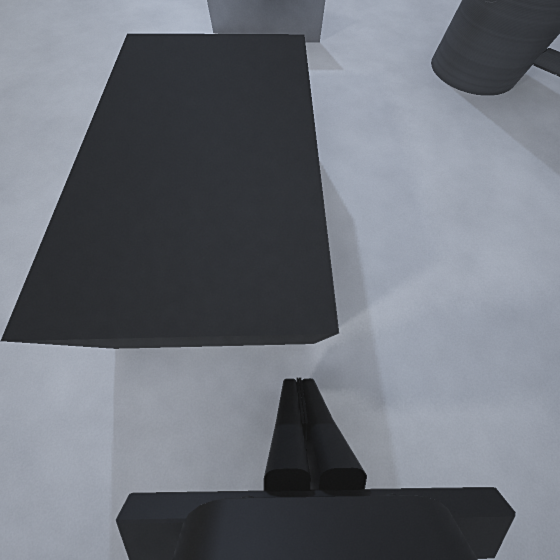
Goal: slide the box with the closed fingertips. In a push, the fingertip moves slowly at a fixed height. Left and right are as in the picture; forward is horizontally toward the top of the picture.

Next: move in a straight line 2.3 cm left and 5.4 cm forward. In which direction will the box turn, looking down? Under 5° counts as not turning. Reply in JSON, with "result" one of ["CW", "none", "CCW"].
{"result": "none"}

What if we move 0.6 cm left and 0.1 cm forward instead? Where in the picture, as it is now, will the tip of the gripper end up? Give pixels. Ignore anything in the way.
(285, 390)

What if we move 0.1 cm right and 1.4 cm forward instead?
(298, 360)
